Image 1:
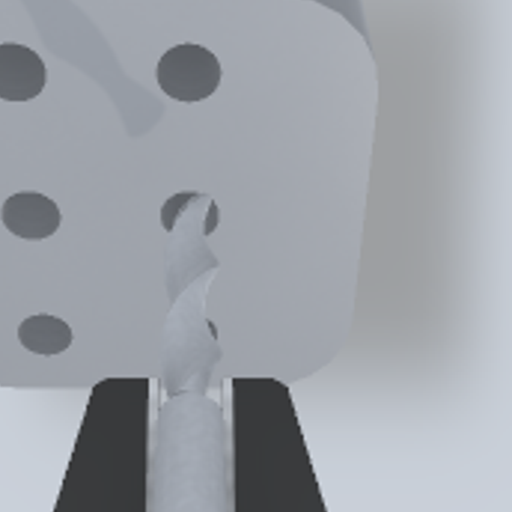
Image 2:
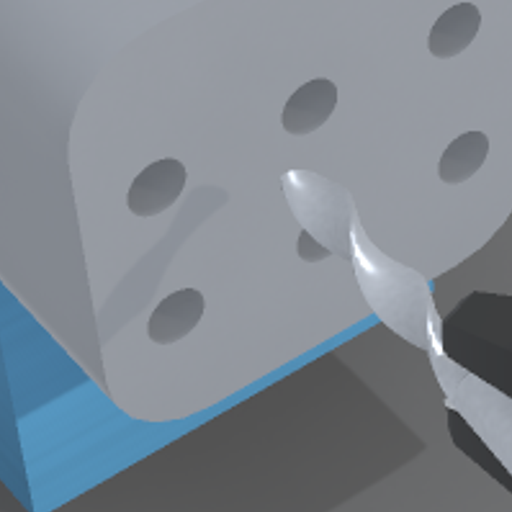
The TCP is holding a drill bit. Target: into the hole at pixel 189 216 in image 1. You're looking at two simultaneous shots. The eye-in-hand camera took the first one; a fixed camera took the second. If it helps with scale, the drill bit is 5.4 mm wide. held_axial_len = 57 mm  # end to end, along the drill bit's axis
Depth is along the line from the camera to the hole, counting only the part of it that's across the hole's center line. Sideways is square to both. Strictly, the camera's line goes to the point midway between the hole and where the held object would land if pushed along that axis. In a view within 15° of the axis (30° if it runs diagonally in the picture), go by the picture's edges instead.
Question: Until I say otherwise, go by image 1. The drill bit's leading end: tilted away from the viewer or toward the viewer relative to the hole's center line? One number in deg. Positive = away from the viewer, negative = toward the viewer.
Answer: 5
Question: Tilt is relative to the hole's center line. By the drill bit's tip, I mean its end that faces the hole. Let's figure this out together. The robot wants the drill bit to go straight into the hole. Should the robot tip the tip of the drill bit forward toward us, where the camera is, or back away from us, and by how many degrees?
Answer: Forward toward us, 5 degrees.
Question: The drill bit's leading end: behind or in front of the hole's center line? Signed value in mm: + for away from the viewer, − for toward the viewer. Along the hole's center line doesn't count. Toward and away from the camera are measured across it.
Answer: -7
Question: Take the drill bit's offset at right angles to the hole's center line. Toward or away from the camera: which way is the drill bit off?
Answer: Toward the camera
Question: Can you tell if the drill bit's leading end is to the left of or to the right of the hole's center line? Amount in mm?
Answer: 0 mm
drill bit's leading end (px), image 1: (192, 212)
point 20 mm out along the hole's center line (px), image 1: (189, 337)
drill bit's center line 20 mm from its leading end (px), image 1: (191, 330)
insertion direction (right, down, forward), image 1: [-0.01, -0.70, 0.71]
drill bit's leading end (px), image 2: (301, 181)
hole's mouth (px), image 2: (309, 107)
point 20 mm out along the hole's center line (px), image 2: (430, 218)
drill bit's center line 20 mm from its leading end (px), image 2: (409, 307)
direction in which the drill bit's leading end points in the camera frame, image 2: [-0.58, -0.50, 0.64]
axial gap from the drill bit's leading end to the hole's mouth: 8 mm
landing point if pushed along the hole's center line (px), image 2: (252, 134)
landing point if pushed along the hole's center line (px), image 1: (192, 165)
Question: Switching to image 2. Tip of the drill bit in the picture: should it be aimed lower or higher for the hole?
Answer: lower
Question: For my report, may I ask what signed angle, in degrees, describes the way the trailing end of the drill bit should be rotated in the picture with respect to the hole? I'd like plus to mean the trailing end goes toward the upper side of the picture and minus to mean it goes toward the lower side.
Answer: +4°
